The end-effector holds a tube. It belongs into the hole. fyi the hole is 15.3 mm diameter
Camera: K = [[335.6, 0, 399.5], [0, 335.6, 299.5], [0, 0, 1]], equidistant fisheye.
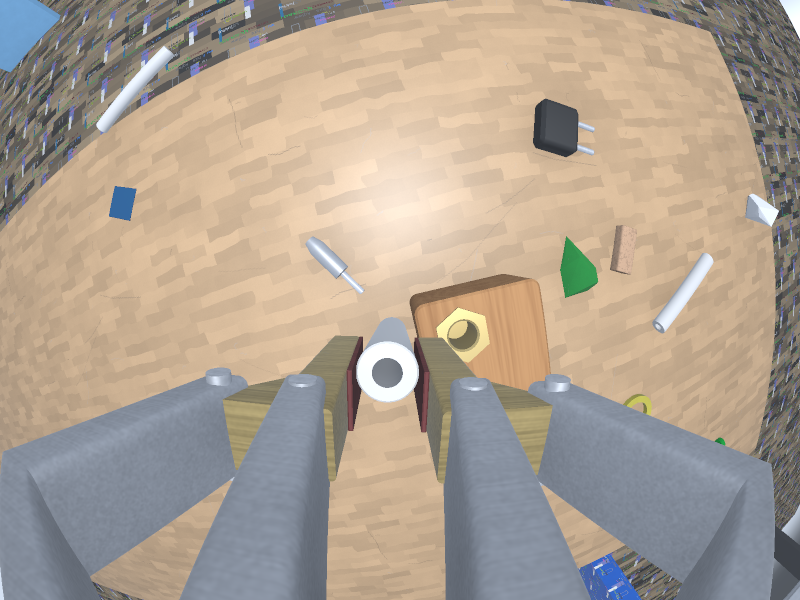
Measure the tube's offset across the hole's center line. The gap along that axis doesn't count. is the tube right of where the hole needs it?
no

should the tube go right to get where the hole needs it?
yes

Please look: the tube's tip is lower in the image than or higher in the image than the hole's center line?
Higher

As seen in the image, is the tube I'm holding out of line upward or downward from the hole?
upward

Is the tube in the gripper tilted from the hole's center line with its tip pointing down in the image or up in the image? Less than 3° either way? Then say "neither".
Down

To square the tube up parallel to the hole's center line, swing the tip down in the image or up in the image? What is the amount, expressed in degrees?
Up, 7°

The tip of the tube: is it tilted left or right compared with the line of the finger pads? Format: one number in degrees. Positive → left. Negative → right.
-1

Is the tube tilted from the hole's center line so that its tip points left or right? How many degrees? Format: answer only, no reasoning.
Right, 1°

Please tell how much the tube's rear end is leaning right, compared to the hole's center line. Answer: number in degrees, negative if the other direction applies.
-1

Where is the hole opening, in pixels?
(463, 335)

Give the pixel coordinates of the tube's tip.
(391, 331)

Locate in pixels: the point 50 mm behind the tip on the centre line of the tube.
(390, 346)

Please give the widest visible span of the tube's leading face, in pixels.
29 px

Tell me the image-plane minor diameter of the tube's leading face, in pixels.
29 px

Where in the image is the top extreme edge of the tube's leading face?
(391, 317)

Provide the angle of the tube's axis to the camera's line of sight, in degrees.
6°

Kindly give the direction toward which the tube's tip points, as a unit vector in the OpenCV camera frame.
[-0.01, -0.01, 1.00]
